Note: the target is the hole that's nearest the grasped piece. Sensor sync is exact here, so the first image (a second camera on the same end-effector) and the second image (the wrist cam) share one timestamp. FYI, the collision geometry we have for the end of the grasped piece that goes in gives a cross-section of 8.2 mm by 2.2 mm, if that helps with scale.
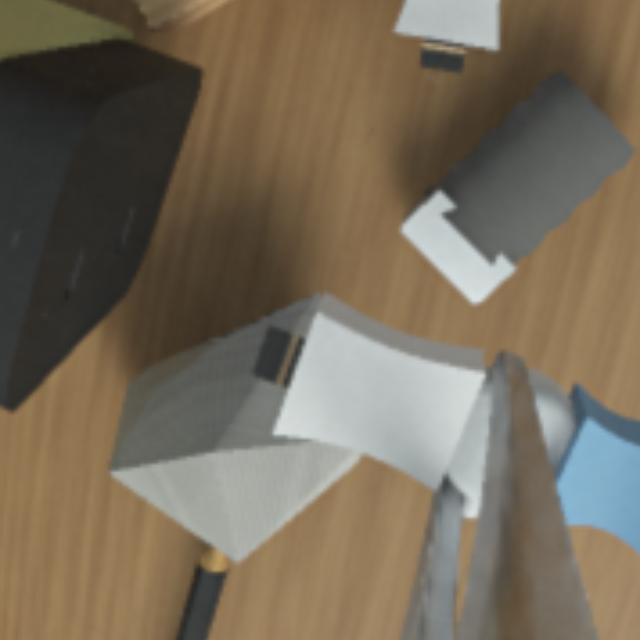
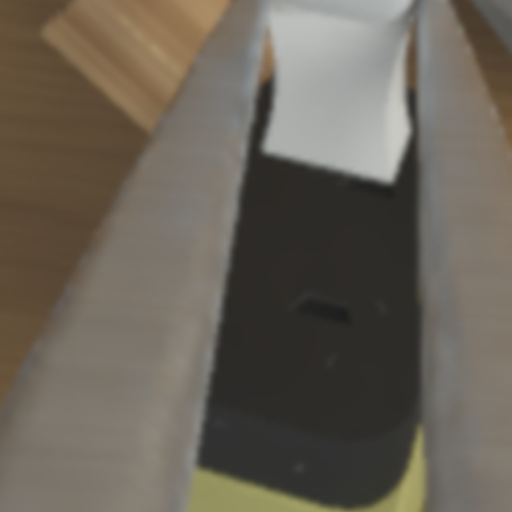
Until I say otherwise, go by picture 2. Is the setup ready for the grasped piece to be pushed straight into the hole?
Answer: Yes. It's lined up and straight, so guide it straight in.
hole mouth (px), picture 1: (74, 272)
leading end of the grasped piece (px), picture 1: (261, 347)
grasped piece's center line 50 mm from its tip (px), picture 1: (579, 460)
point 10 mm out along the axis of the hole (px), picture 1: (136, 296)
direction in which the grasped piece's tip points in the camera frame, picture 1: [-0.93, -0.35, -0.13]
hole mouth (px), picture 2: (324, 308)
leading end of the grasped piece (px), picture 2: (335, 170)
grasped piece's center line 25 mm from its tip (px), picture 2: (342, 36)
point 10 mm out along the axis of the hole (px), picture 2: (327, 263)
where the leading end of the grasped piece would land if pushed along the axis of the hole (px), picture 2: (326, 309)
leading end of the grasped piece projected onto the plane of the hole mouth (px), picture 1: (73, 275)
